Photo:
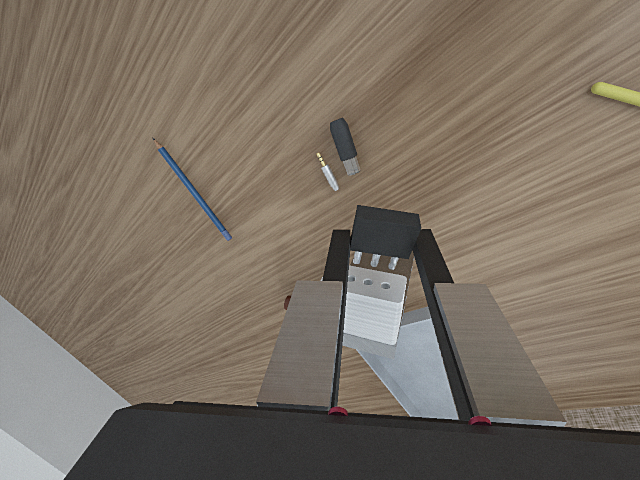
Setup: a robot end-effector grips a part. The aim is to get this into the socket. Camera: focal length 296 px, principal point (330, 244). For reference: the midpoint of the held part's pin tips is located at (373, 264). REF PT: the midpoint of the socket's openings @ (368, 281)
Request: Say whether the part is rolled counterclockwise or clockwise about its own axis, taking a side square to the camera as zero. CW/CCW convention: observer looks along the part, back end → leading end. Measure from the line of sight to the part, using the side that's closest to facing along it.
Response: counterclockwise
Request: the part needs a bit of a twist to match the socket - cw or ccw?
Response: cw
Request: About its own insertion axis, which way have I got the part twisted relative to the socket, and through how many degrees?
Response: Counterclockwise, through 14 degrees.
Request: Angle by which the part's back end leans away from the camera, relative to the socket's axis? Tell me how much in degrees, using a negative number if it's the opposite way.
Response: -10
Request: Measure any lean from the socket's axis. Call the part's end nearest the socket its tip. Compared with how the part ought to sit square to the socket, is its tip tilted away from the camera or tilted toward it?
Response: Away from the camera
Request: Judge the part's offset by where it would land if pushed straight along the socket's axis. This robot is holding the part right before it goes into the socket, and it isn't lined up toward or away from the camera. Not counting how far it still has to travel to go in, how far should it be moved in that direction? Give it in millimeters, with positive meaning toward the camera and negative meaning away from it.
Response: +5.2 mm
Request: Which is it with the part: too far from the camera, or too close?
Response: Too far from the camera, 5.2 mm.
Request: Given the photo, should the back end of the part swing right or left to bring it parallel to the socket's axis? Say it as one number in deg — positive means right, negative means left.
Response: -9
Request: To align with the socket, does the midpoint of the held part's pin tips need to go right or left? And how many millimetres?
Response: left, 3.1 mm
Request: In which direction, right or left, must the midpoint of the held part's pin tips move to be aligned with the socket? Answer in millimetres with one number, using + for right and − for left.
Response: -3.1
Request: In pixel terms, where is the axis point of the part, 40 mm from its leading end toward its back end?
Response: (388, 217)
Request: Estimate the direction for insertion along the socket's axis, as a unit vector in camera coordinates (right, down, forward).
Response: [0.02, 0.85, 0.53]
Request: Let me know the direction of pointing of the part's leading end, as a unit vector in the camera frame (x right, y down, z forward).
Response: [-0.11, 0.73, 0.68]
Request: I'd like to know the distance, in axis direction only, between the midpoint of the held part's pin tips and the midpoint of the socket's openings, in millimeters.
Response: 11.2 mm
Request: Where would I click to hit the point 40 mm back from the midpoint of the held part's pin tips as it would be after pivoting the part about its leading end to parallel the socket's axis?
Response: (377, 210)
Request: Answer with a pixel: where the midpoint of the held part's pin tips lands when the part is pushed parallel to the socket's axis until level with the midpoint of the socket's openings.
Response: (372, 277)
